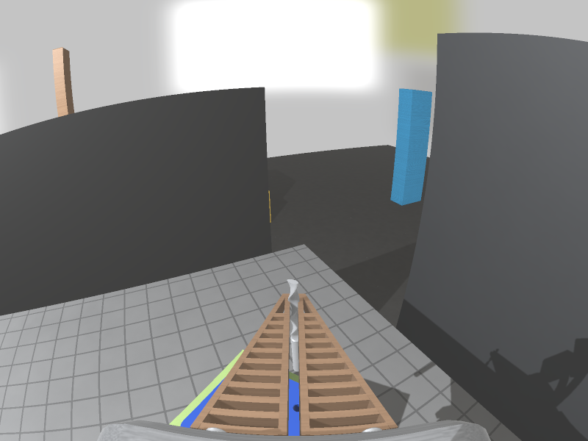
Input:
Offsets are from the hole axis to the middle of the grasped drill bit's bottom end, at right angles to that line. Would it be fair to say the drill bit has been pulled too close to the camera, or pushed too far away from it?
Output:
pushed
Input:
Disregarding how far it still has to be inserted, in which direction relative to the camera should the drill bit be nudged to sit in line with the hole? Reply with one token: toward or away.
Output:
toward
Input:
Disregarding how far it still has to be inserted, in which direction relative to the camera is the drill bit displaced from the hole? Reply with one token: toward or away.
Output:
away
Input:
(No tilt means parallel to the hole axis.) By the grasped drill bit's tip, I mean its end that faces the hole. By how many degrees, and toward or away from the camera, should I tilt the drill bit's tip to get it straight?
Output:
5.9 degrees, toward the camera.
